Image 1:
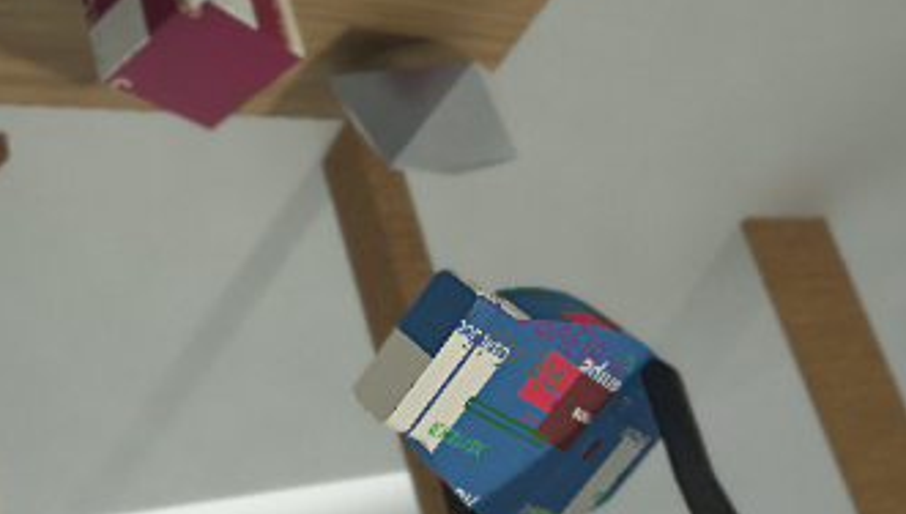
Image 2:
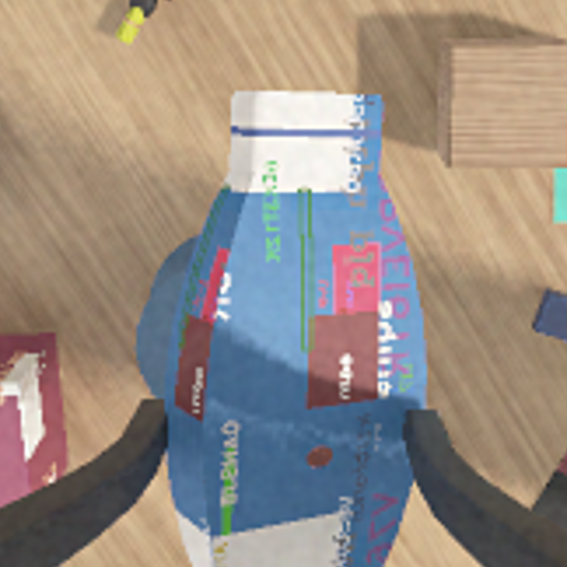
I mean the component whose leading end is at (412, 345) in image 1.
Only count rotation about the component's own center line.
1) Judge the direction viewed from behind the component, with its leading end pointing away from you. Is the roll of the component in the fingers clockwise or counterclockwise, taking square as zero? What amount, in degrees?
32 degrees clockwise
